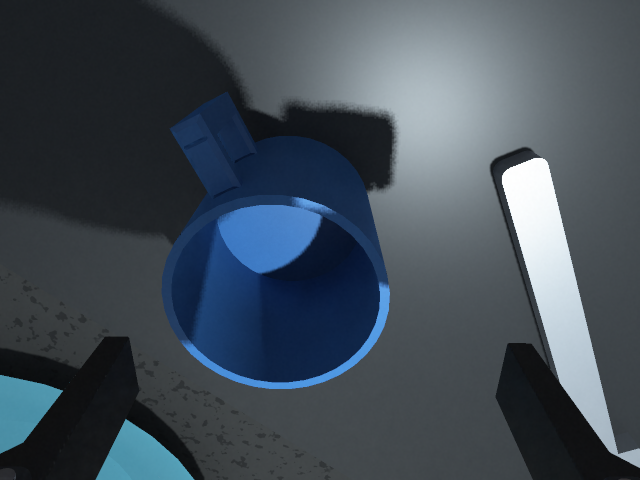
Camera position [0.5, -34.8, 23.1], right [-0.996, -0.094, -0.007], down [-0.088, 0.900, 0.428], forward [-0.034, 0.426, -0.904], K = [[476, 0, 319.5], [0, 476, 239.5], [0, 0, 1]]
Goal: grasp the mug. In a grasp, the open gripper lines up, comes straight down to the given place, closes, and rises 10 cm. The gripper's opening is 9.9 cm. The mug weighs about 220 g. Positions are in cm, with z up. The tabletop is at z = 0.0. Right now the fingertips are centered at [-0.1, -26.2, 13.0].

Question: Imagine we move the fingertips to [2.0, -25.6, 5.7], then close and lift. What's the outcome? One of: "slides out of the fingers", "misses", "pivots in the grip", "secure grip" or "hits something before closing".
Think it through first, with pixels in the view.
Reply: Open fingertips: [146, 255] and [387, 259]
Their height above the table: 5.7 cm
Way in: clear.
The fingers overlap it by 2.7 cm from their tips.
Width at the pads: 8.2 cm
Once gripped, the pads press on it head-on.
Weight: about 220 g
Center of mass: [279, 233], 0.4 cm horizontally from the middle of where it's gripped
The pads can hold that.
Answer: secure grip
